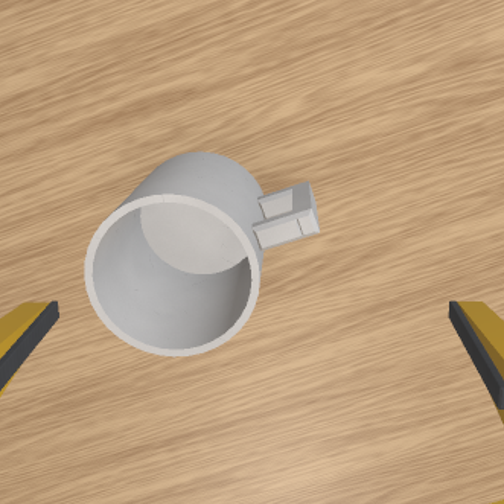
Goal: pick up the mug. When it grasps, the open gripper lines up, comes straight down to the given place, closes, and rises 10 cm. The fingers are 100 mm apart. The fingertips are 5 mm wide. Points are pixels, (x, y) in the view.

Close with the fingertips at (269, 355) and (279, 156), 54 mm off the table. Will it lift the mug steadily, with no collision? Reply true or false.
true
